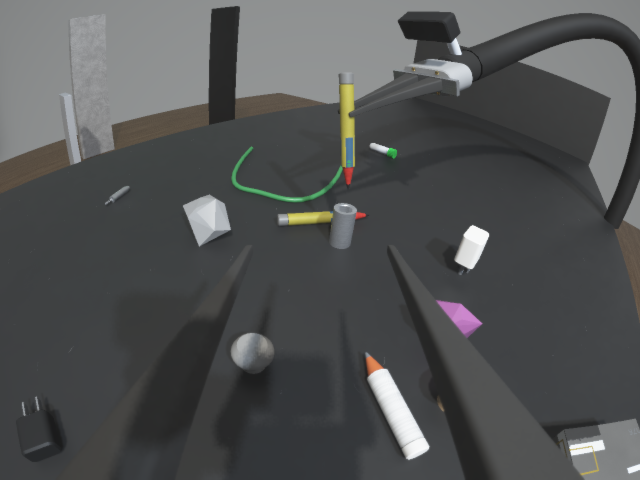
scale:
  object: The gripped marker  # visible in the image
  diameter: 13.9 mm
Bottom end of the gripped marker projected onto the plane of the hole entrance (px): (345, 208)
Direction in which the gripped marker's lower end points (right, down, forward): [0.03, 0.91, 0.41]

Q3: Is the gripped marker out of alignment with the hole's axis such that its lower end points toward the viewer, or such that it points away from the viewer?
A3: Toward

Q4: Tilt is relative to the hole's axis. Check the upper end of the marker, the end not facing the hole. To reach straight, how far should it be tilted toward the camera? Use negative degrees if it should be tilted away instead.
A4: 9°
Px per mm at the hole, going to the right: 1.0

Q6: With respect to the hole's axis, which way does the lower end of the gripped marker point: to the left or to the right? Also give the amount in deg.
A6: 9° right
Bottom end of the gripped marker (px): (348, 189)
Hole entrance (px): (345, 208)
